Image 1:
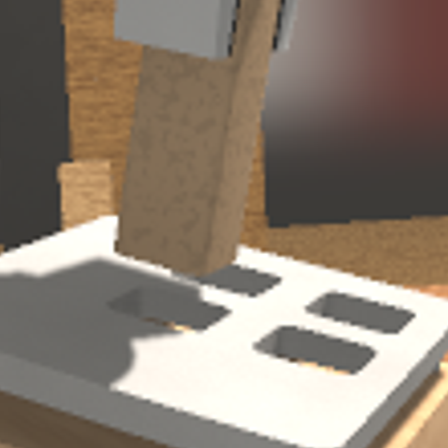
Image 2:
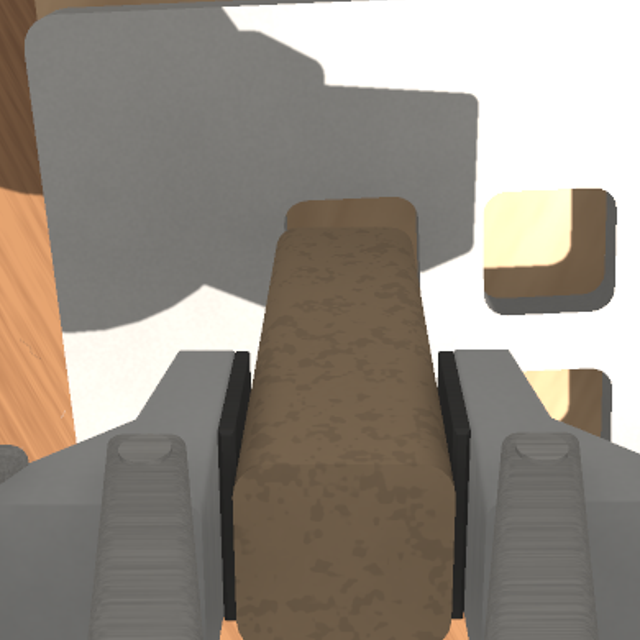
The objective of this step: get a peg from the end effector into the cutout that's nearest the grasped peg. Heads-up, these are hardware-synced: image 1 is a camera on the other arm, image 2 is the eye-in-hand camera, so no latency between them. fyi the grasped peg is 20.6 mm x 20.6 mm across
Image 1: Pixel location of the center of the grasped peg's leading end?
[175, 255]

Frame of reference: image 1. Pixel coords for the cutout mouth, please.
[169, 308]

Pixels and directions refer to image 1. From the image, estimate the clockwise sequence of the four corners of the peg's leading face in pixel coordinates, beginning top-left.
[107, 251], [154, 234], [241, 258], [199, 278]

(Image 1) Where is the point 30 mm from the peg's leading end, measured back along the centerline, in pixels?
[198, 111]

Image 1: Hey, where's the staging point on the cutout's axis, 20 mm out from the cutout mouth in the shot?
[184, 215]

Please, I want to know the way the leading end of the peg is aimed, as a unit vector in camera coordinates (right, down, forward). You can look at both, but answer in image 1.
[-0.16, 0.97, 0.20]

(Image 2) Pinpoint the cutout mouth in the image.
[353, 261]

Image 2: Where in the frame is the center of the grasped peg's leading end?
[344, 291]

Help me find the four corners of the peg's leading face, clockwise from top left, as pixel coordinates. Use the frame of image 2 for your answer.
[275, 227], [413, 227], [410, 352], [278, 352]

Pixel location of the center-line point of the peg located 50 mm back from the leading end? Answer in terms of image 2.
[344, 477]

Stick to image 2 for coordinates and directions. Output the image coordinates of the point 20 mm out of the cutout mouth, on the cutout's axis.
[354, 313]

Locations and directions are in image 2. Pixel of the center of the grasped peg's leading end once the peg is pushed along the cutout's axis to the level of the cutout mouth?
[344, 262]

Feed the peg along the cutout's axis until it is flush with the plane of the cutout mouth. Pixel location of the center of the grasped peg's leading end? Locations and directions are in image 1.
[167, 309]

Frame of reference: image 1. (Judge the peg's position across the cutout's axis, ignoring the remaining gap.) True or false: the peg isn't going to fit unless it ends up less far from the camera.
False

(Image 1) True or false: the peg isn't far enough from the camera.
True

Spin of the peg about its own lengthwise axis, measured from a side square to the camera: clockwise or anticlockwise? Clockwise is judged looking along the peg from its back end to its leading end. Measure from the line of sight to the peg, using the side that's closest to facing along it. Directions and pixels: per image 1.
clockwise

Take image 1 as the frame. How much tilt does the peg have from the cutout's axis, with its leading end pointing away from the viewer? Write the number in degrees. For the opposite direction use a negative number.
0

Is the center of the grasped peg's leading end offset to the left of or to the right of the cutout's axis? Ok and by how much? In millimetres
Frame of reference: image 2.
left, 1.4 mm

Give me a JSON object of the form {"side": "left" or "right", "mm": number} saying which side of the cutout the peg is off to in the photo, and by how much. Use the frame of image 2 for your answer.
{"side": "left", "mm": 1.4}
